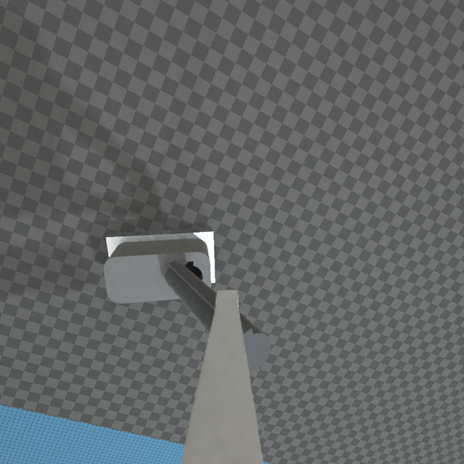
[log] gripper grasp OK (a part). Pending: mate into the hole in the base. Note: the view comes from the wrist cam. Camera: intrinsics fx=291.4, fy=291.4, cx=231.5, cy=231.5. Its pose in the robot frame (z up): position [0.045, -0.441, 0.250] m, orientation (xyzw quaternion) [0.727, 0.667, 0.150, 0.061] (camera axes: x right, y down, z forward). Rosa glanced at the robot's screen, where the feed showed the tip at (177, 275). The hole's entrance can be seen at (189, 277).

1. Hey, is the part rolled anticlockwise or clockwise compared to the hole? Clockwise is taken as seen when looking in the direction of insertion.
anticlockwise

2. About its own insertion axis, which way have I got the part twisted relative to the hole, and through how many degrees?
Counterclockwise, through 15.9 degrees.

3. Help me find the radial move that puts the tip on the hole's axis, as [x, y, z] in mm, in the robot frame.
[4.9, 8.5, 0.0]

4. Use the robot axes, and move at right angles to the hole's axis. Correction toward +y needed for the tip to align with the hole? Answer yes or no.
yes

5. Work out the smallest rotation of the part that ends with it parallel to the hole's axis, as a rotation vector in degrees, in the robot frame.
[21, 2, 0]

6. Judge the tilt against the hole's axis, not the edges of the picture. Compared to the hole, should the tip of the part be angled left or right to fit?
Right.

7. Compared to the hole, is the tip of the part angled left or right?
Left.

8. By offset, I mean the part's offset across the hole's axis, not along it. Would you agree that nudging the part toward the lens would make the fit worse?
Yes

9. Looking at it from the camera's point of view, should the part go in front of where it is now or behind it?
behind

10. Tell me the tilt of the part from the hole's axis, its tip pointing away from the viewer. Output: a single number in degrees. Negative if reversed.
6.0

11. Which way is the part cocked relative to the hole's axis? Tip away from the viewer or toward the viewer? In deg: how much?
6.0° away

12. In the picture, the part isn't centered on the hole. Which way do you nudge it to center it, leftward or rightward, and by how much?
Rightward, 9 mm
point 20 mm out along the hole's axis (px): (189, 290)
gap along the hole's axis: 5 mm
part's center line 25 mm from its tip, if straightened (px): (175, 292)
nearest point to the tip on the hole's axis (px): (189, 280)
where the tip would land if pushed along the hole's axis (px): (177, 273)
